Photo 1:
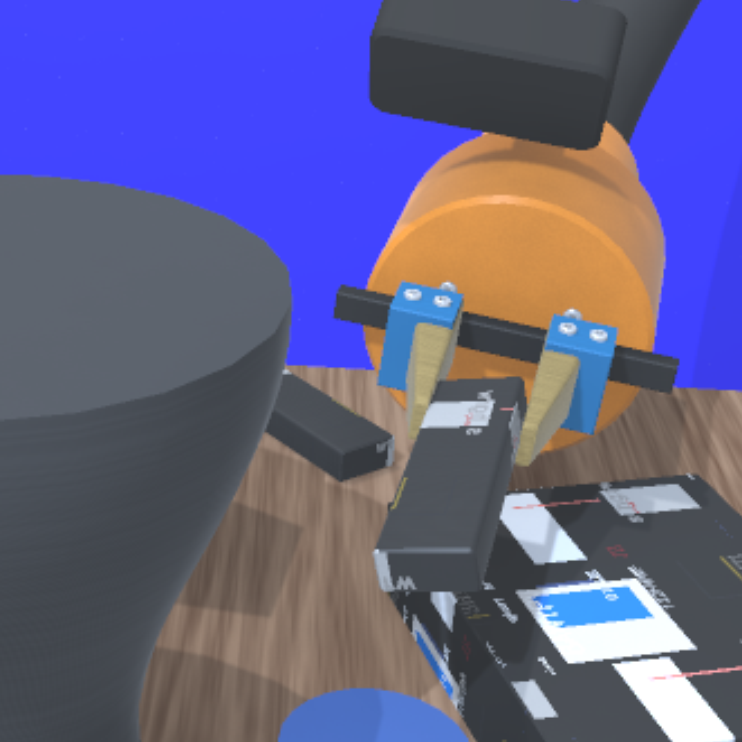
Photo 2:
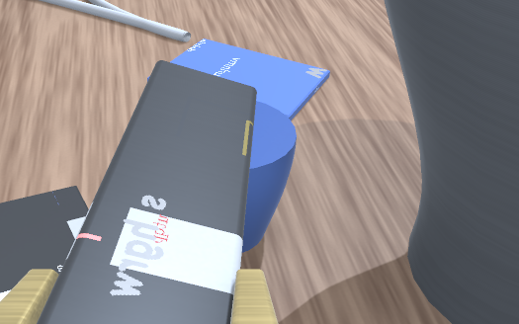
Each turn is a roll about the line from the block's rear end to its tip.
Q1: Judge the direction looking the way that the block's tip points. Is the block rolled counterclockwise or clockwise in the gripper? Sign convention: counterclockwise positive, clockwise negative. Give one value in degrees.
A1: -18
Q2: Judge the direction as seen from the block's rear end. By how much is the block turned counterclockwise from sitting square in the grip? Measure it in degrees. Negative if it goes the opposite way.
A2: -18
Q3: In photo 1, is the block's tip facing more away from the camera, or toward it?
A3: toward
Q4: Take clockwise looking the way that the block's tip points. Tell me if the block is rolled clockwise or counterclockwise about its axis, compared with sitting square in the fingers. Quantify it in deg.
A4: clockwise, 18 deg
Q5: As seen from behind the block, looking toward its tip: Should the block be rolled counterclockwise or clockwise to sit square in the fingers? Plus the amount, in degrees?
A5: counterclockwise, 18 deg
